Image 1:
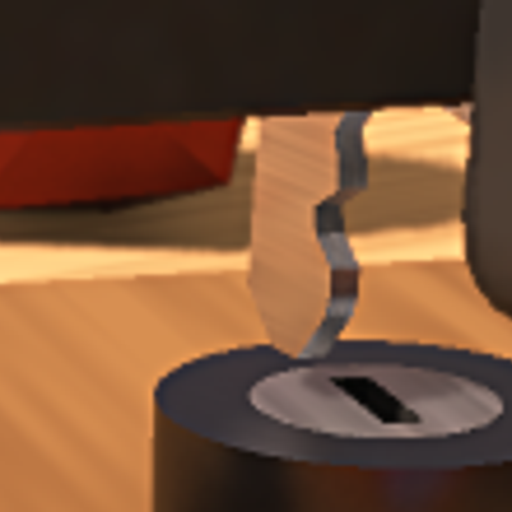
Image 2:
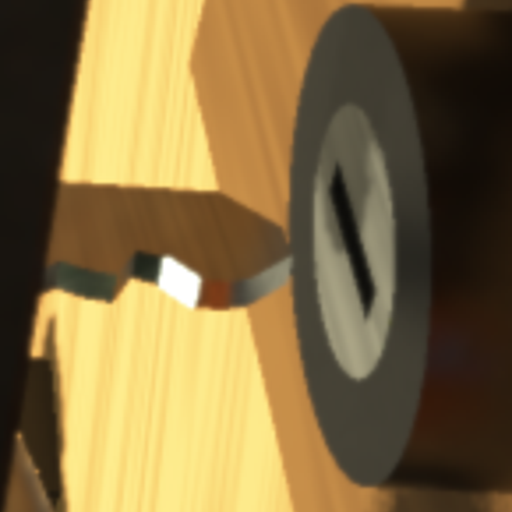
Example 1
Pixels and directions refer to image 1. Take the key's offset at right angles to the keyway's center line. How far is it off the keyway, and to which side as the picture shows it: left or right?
4.7 mm to the left

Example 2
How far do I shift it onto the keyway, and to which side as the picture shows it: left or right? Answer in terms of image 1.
4.7 mm to the right

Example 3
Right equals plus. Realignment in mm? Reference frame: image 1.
4.7 mm

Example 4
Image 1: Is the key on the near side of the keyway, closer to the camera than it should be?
No

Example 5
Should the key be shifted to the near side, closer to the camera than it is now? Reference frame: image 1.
Yes

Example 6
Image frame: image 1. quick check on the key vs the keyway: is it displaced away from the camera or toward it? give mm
away from the camera, 0.7 mm

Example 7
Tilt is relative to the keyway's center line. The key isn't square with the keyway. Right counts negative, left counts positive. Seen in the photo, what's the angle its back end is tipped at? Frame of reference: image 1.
-2°
